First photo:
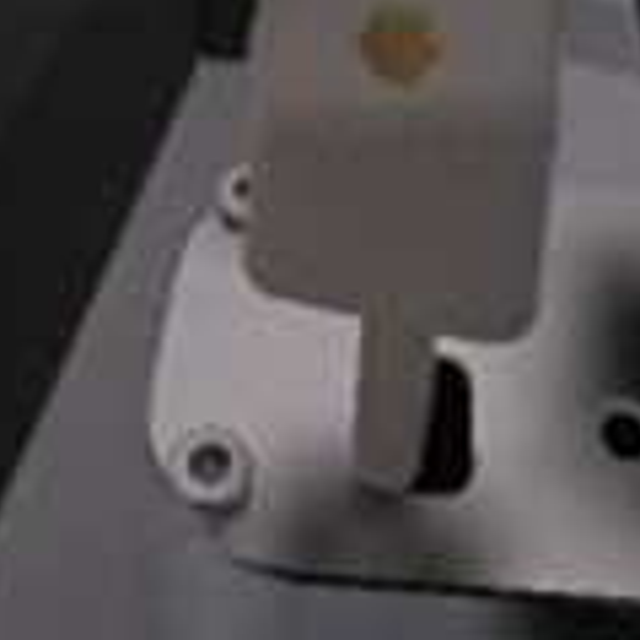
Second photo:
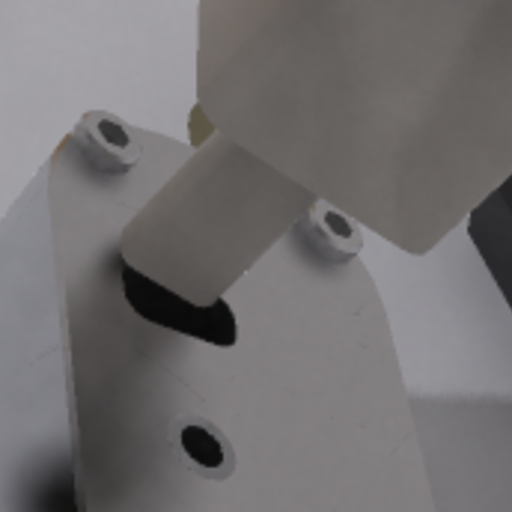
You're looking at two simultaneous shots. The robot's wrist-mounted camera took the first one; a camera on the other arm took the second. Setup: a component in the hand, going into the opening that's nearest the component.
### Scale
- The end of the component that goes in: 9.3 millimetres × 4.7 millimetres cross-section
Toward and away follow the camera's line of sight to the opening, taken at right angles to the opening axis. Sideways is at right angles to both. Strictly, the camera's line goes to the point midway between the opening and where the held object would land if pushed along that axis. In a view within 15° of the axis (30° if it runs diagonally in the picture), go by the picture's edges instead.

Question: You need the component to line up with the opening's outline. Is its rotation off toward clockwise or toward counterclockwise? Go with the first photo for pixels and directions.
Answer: It's off toward clockwise.

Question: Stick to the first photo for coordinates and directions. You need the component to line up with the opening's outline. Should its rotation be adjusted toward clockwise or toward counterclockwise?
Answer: It should be adjusted toward counterclockwise.

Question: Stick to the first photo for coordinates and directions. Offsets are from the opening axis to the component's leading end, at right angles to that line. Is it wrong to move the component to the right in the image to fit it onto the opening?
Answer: No

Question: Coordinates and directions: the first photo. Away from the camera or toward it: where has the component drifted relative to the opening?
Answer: Toward it

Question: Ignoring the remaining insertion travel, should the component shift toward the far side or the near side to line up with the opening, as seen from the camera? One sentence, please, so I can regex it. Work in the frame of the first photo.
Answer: It should shift toward the far side.

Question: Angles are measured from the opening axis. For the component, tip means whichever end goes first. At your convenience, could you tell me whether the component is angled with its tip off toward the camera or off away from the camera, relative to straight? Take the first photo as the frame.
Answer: Toward

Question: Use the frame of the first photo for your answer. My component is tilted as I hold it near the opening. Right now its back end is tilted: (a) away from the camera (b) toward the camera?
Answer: a

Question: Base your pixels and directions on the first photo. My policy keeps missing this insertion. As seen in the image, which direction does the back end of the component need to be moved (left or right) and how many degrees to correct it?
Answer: Right, 1.6 degrees
